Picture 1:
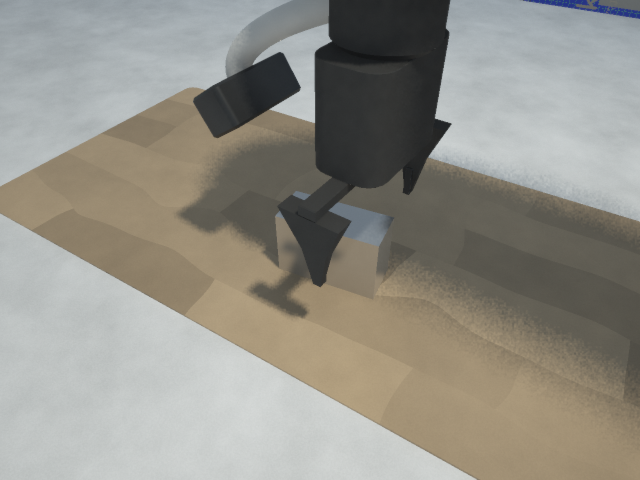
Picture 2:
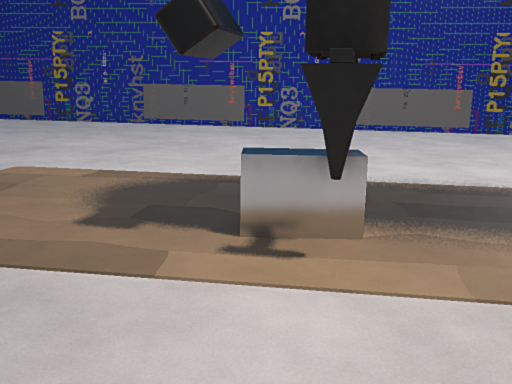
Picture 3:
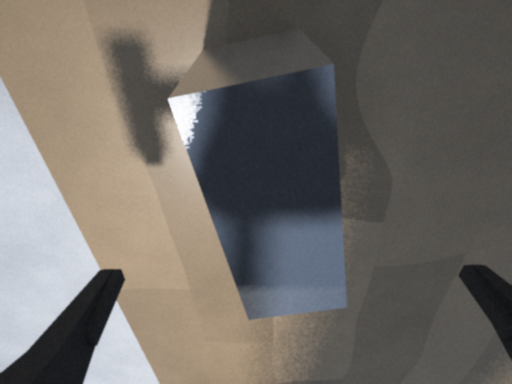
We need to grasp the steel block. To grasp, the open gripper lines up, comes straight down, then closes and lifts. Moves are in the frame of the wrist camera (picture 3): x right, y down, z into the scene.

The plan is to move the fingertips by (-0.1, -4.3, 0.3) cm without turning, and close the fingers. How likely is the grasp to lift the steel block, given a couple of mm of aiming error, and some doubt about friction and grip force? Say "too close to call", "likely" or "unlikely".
likely
